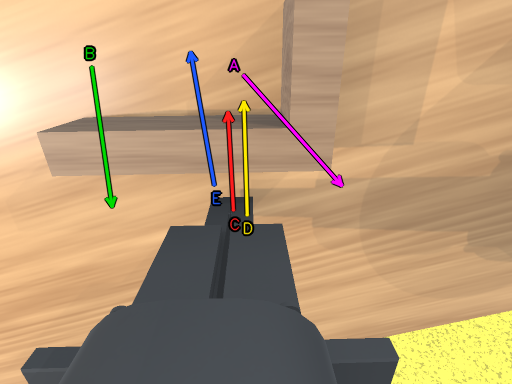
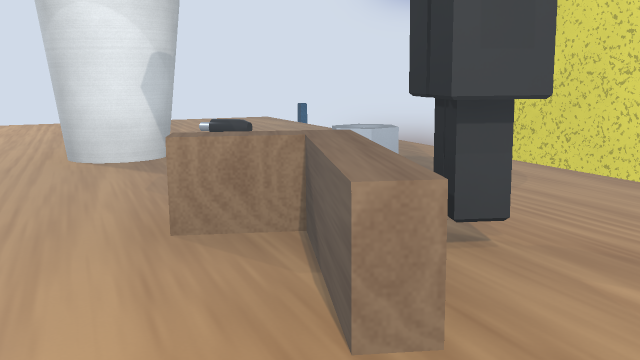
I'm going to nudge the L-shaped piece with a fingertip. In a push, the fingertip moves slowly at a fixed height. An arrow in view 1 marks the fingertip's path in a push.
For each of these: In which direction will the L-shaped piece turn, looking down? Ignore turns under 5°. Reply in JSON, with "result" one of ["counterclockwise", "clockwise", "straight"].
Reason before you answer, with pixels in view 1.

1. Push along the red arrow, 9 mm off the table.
Center of mass: (226, 120)
Path: (233, 210) to (228, 112)
The line of the push goes through the center of mass.
That leaves almost no lever to turn it.
Answer: {"result": "straight"}
